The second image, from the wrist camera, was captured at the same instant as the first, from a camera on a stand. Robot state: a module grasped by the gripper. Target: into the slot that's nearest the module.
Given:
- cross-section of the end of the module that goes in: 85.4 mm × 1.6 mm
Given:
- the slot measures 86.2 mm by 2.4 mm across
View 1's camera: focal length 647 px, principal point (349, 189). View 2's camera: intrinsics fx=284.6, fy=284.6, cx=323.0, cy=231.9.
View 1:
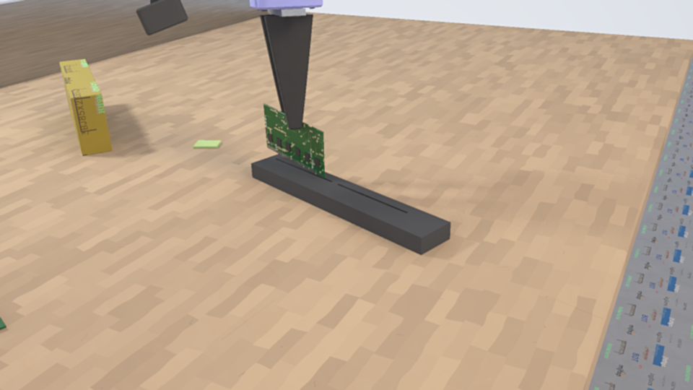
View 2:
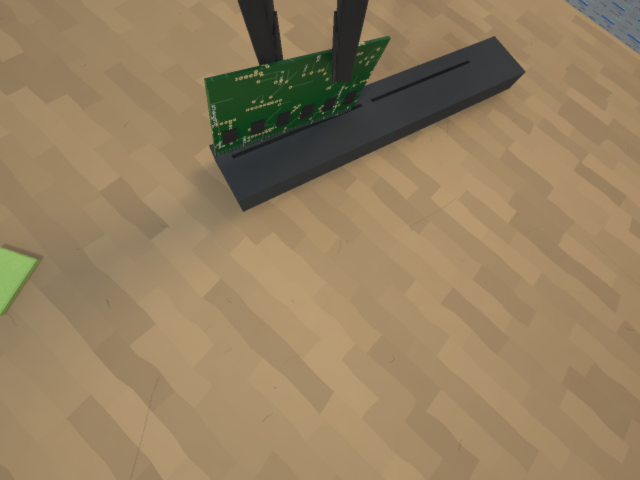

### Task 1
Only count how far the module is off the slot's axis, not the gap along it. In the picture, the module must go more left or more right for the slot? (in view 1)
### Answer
More right

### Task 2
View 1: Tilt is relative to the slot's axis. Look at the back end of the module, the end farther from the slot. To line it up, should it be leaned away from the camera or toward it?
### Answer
Away

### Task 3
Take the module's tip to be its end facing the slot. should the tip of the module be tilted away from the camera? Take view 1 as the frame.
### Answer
no

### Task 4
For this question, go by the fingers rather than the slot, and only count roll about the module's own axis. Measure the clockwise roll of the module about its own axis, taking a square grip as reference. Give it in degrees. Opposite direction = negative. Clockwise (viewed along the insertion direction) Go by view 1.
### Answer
-30

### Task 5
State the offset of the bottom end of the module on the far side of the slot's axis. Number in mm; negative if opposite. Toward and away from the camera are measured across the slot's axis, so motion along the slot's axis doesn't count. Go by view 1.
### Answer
5.8

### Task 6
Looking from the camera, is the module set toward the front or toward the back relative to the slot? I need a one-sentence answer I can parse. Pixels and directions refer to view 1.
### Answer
It is set toward the back.
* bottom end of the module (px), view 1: (294, 162)
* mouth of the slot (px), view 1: (302, 169)
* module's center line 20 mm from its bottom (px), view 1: (293, 144)
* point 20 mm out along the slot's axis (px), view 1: (301, 150)
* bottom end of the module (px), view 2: (289, 130)
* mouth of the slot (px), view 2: (301, 129)
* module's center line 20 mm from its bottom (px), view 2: (296, 105)
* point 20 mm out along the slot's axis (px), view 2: (304, 104)
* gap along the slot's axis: 6.0 mm
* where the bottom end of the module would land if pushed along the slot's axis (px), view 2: (289, 136)
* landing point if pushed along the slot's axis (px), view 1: (295, 167)

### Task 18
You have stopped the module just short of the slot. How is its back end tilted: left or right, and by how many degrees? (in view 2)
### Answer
Right, 8°

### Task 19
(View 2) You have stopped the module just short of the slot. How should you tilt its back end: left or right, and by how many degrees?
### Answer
Left, 8°

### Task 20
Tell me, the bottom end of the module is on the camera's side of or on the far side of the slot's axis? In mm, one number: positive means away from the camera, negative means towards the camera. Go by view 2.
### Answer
-6.3

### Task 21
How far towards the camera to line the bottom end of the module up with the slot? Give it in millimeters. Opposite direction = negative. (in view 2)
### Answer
-6.3
